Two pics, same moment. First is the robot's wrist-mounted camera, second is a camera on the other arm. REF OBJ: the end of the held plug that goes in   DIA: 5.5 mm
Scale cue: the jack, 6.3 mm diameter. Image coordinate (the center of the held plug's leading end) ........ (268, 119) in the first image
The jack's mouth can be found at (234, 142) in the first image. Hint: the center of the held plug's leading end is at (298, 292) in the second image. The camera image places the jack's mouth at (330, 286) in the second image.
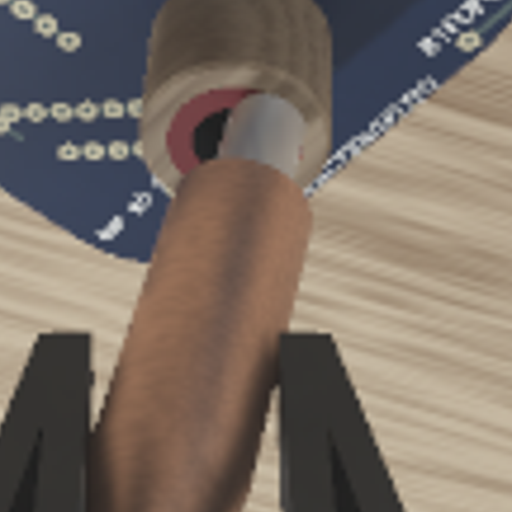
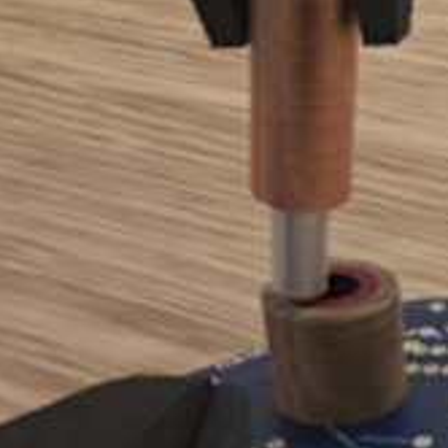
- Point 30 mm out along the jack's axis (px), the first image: (216, 448)
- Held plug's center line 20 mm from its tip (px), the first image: (216, 303)
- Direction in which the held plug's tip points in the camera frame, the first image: [0.20, -0.66, 0.72]
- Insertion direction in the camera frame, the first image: [0.06, -0.69, 0.72]
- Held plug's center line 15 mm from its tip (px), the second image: (301, 150)
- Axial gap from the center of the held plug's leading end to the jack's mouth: 0.04 cm
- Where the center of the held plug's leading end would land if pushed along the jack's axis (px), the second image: (299, 295)
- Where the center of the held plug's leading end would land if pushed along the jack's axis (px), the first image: (269, 116)
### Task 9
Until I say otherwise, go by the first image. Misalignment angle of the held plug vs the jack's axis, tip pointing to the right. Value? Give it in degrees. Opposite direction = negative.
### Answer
8
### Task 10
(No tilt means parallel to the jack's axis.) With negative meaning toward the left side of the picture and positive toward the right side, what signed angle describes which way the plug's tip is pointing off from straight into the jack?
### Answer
+8°
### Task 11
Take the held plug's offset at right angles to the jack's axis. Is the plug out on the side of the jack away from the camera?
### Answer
No
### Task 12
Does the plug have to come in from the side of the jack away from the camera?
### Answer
No
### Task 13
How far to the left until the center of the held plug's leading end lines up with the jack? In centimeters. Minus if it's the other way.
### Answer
0.23
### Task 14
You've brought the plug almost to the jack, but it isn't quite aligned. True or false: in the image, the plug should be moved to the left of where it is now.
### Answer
True
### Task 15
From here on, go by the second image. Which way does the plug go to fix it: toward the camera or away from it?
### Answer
Away from the camera, 1.4 mm.
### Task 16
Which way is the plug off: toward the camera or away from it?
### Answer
Toward the camera, 1.4 mm.
